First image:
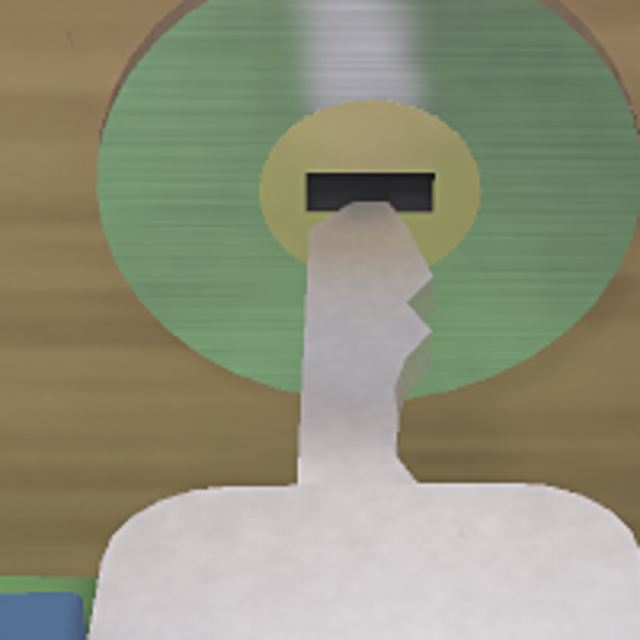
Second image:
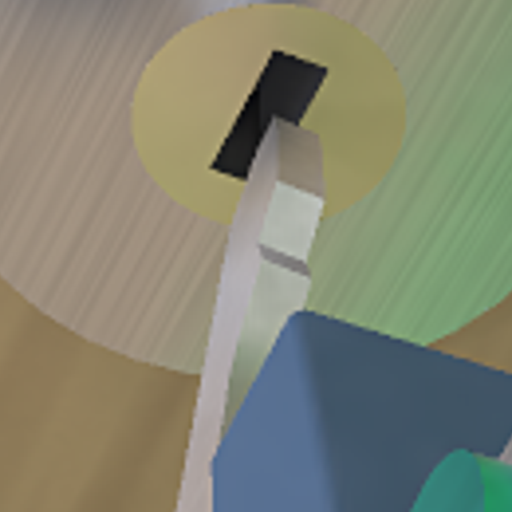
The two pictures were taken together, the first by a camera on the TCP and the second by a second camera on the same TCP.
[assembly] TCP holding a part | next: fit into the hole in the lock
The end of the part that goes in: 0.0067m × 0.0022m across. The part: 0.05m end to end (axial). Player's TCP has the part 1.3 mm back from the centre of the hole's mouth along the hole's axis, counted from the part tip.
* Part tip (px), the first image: (370, 219)
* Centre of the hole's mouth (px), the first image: (370, 192)
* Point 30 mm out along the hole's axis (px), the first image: (380, 584)
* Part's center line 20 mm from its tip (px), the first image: (371, 420)
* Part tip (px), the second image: (288, 141)
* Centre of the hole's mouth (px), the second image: (269, 118)
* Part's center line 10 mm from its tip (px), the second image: (266, 271)
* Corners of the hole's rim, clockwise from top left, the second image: (274, 48), (330, 68), (263, 187), (209, 168)
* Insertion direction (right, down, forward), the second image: [-0.01, -0.50, 0.87]
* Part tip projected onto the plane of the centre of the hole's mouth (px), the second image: (287, 125)
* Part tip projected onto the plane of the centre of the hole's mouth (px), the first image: (370, 205)
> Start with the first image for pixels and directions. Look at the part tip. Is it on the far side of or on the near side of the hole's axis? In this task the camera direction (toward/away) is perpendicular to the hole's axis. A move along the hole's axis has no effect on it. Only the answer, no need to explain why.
Far side
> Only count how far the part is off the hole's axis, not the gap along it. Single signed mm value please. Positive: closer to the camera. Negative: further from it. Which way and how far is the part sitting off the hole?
-1
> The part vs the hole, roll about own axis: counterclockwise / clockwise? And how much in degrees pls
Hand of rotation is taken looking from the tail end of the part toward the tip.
Counterclockwise, 2°
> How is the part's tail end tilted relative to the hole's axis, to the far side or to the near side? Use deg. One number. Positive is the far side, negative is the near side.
-8
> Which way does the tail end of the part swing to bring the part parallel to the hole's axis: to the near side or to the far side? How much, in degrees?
Far side, 8°
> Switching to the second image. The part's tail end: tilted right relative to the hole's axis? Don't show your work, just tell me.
No
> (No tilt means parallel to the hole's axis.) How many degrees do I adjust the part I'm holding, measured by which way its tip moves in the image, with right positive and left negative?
-7°
